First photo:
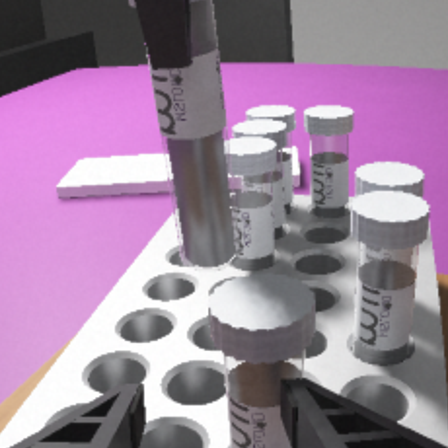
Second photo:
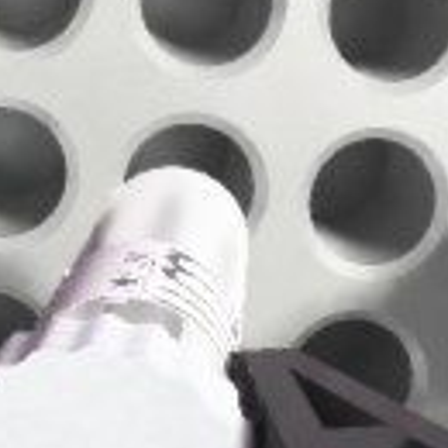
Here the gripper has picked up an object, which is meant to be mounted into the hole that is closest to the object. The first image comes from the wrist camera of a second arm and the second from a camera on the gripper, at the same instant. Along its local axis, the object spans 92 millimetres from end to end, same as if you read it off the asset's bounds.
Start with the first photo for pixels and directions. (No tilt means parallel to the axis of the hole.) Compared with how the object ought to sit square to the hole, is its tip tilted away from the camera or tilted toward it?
Away from the camera
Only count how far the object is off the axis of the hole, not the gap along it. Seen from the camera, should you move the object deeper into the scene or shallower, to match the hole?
Deeper
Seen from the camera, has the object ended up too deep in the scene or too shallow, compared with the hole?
Too shallow
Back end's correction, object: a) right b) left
a
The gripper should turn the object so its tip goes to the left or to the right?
So the tip goes to the left.
